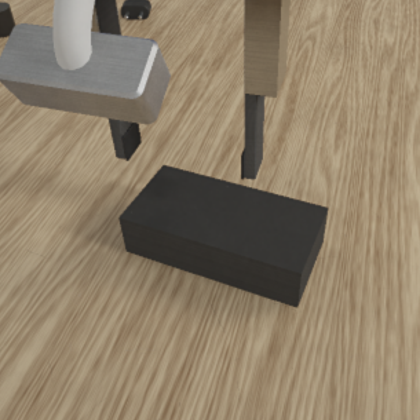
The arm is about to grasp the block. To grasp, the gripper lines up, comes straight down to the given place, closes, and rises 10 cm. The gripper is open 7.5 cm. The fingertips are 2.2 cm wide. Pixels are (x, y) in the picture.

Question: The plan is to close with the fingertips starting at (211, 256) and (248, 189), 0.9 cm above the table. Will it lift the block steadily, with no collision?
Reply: No
